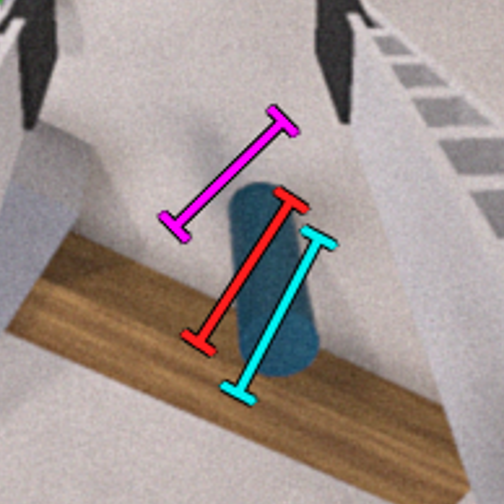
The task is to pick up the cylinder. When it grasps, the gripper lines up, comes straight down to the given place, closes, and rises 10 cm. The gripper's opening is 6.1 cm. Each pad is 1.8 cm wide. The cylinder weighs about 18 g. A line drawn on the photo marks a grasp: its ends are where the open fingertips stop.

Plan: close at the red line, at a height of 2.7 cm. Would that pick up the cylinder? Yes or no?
Yes
